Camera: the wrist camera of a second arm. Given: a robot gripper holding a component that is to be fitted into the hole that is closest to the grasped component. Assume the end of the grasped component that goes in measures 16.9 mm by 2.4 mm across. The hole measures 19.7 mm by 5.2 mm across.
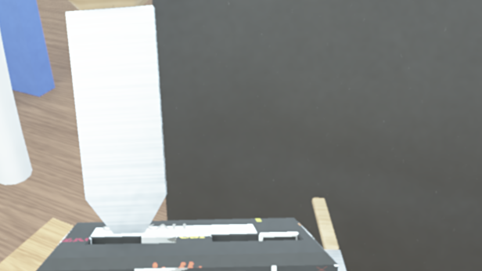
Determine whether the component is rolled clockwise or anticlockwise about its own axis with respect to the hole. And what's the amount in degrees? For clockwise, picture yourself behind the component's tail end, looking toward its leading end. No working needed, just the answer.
Clockwise, 4 degrees
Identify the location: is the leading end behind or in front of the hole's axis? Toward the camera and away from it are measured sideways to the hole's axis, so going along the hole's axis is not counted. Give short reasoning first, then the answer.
Leading end at (129, 232), hole at (132, 239)
Gap along the axis ≈ 3.1 mm
Pushed straight in, it lands at (130, 246)
Its miss has a component of 7.1 px toward the viewer
Scale that way ≈ 1.38 px/mm
Offset = 7.1 / 1.38 = 5.1 mm
So: In front
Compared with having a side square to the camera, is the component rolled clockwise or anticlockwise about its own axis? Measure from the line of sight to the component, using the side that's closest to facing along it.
Clockwise
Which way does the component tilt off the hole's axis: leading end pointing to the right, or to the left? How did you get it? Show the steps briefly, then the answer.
Leading end at (129, 232)
30 mm back along its center line: (117, 89)
If it were straight, that would be at (122, 88)
The difference has a component of 5.4 px to the left
At about 5.03 px/mm, that's 5.4 / 5.03 = 1.1 mm
Its tail end leans asin(1.1 / 30) = 2° that way, so its leading end points to the right
So: Right
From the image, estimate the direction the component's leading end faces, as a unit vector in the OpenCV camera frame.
[0.06, 0.98, 0.21]
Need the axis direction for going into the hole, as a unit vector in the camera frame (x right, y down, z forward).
[0.02, 0.98, 0.21]
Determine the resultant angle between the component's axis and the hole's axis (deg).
2 degrees
